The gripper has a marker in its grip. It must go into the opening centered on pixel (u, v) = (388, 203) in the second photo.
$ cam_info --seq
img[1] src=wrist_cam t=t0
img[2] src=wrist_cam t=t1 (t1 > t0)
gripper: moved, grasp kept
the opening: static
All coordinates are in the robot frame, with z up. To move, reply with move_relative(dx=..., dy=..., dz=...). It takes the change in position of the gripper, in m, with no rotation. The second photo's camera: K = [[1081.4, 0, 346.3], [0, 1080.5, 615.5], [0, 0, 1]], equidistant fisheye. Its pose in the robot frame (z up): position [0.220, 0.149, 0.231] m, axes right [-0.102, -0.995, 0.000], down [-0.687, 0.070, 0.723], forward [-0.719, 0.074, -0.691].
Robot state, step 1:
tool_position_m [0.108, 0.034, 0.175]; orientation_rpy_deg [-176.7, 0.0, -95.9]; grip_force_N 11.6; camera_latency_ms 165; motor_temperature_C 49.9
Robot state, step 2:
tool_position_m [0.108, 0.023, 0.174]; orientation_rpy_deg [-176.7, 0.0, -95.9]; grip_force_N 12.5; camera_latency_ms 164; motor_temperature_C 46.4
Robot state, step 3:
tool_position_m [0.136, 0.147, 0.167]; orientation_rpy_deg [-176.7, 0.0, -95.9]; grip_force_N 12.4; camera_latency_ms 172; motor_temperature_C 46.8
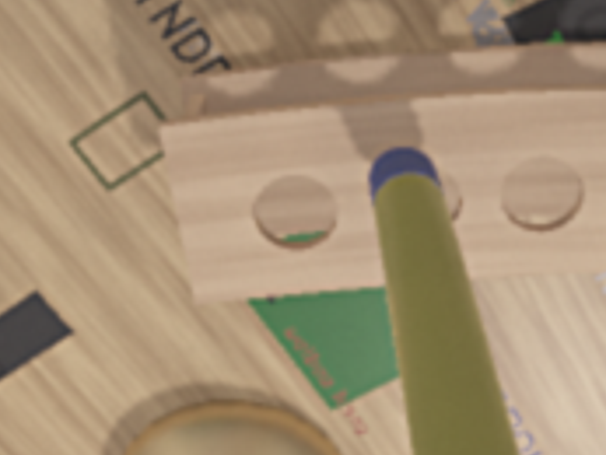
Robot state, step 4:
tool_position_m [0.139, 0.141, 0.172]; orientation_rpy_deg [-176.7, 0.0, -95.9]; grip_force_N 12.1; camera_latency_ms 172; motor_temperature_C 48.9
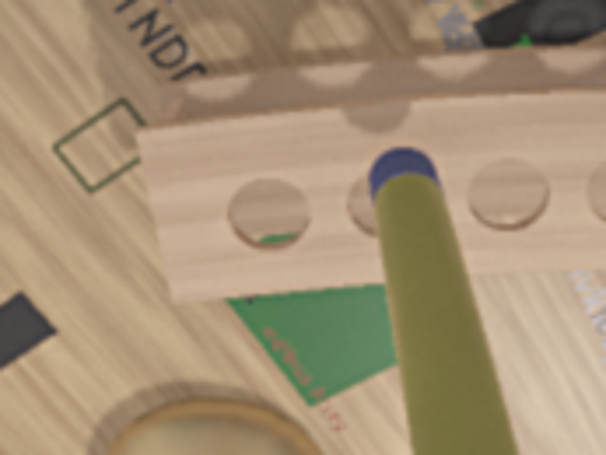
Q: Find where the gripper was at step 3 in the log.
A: [0.136, 0.147, 0.167]
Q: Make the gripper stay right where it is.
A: move_relative(dx=0.000, dy=0.000, dz=0.000)
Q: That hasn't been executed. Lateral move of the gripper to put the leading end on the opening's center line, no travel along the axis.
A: move_relative(dx=-0.010, dy=0.003, dz=0.000)
